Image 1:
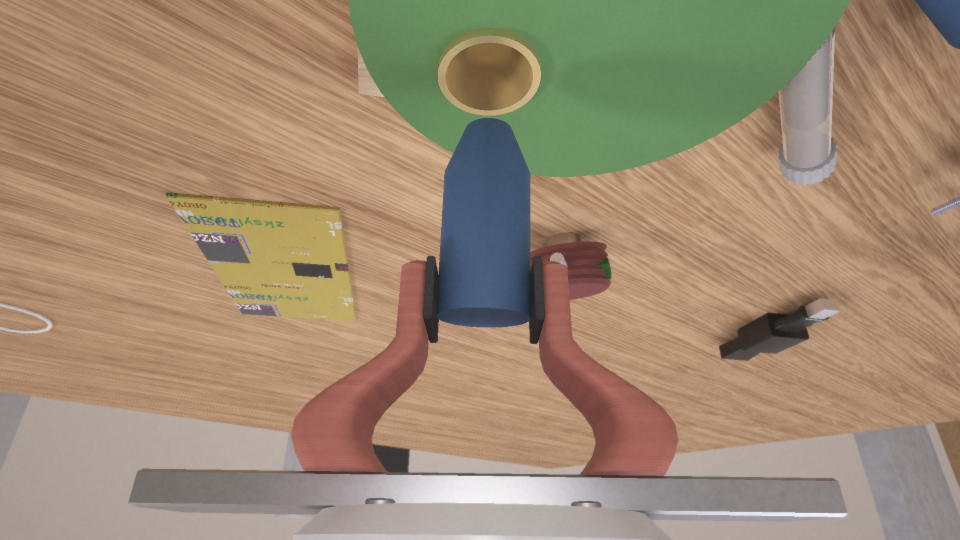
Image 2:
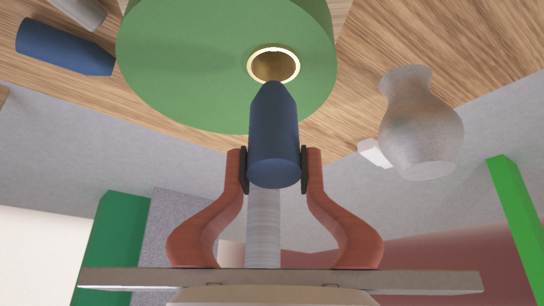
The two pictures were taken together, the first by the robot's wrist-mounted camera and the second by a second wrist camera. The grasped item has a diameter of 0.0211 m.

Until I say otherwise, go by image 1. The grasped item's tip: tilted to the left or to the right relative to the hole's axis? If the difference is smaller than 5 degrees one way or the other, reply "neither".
neither
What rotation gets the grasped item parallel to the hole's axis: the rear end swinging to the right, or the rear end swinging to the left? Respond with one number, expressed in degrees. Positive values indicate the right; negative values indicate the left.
1
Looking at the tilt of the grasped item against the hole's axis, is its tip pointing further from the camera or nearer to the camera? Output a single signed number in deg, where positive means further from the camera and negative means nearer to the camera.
-10
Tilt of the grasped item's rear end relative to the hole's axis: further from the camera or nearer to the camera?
Further
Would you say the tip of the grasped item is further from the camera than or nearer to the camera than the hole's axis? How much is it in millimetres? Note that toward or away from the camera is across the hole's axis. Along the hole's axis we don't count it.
2.0 mm further
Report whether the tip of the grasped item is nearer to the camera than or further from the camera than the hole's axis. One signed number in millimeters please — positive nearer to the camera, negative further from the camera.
-2.0
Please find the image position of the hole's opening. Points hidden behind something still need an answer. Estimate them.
x=489, y=79
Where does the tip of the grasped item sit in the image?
x=488, y=131
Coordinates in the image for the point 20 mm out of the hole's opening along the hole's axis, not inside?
x=489, y=137
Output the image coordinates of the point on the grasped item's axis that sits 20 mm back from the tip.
x=486, y=204
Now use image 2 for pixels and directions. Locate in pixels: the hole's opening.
x=273, y=67
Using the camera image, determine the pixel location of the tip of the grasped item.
x=273, y=90
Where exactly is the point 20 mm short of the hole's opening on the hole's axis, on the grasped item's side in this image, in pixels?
x=273, y=99
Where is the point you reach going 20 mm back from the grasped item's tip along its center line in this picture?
x=273, y=120
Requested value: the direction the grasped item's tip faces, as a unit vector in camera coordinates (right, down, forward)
[0.00, -0.79, 0.62]
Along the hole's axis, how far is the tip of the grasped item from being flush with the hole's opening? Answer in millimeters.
16.0 mm
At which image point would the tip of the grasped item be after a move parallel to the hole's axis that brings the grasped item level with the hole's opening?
x=273, y=64
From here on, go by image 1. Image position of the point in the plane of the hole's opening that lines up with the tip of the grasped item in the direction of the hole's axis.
x=488, y=84
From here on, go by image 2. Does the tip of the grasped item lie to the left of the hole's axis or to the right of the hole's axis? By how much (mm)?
0.0 mm
